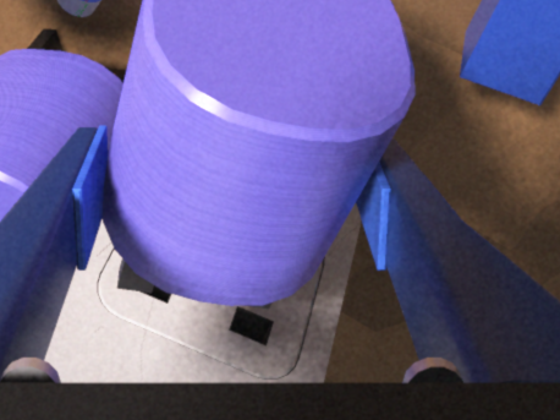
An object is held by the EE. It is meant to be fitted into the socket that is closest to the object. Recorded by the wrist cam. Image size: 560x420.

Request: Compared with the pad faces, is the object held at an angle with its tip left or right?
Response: left
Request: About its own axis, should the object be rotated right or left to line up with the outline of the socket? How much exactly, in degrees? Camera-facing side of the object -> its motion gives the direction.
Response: left, 18°
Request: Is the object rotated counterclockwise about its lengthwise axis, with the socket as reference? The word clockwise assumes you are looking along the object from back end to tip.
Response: yes
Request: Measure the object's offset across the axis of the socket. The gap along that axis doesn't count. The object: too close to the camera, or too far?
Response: Too close
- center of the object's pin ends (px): (195, 246)
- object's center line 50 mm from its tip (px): (266, 61)
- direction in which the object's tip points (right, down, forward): [-0.24, 0.73, 0.64]
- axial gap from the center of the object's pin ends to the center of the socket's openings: 19.8 mm
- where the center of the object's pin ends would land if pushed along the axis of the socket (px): (176, 300)
